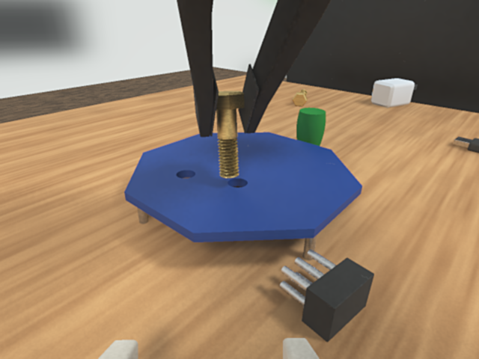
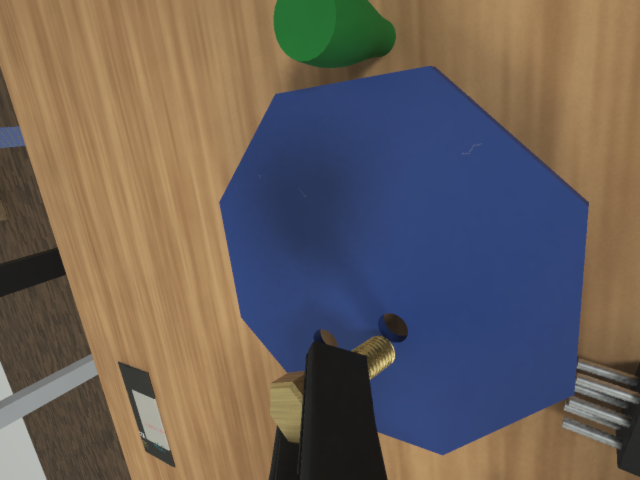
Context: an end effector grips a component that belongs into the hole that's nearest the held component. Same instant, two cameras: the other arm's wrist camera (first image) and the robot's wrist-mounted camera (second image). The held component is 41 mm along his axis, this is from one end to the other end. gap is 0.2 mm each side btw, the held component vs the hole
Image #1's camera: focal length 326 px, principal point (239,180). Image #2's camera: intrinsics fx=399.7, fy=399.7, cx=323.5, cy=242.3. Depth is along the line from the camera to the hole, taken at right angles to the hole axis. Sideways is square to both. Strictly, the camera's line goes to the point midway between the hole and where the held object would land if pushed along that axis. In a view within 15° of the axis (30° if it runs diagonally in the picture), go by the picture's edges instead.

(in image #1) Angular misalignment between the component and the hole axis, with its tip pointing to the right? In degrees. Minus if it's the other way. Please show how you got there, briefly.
Tip at (229,175)
30 mm back along its center line: (226,115)
If it were straight, that would be at (229,117)
The difference has a component of 2.9 px to the left
At about 2.14 px/mm, that's 2.9 / 2.14 = 1.4 mm
Its rear end leans asin(1.4 / 30) = 3° that way, so its tip points to the right
=> 3

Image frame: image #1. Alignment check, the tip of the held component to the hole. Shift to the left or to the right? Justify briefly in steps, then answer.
Tip at (229,175), hole at (237,182)
Gap along the axis ≈ 5.6 mm
Pushed straight in, it lands at (229,185)
Its miss has a component of 8.3 px to the left
Scale that way ≈ 1.94 px/mm
Offset = 8.3 / 1.94 = 4.3 mm
=> right

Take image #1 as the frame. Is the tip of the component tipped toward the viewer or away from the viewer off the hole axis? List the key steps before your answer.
Tip at (229,175)
30 mm back along its center line: (226,115)
If it were straight, that would be at (229,117)
The difference has a component of 3.0 px away from the viewer
At about 0.62 px/mm, that's 3.0 / 0.62 = 4.8 mm
Its rear end leans asin(4.8 / 30) = 9° that way, so its tip points toward the viewer
=> toward

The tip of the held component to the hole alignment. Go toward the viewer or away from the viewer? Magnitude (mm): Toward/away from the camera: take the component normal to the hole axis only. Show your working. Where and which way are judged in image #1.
Image #1: tip at (229,175), hole at (237,182)
Image #2: tip at (382,349), hole at (392,328)
Let g be the gap along the axis, d the offset away from image #1's camera, and s the offset to the right in image #1
s ≈ -4.3 mm
In image #1 it looks 3.6 mm out along the axis: 0.88 g + 0.47 d + 0.01 s = 3.6
In image #2 it looks 2.0 mm across the axis (right is positive): -0.98 d + 0.19 s = 2.0
Solving: g = 5.7 mm, d = -2.9 mm
=> 2.9 mm away
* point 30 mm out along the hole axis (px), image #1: (238,127)
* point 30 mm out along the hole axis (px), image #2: (346,381)
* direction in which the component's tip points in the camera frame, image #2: [0.66, -0.19, 0.72]
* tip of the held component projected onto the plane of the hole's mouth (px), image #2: (389,340)

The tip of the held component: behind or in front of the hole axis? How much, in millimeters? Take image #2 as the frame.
4.8 mm behind

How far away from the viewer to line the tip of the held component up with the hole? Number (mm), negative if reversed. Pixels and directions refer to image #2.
-4.8
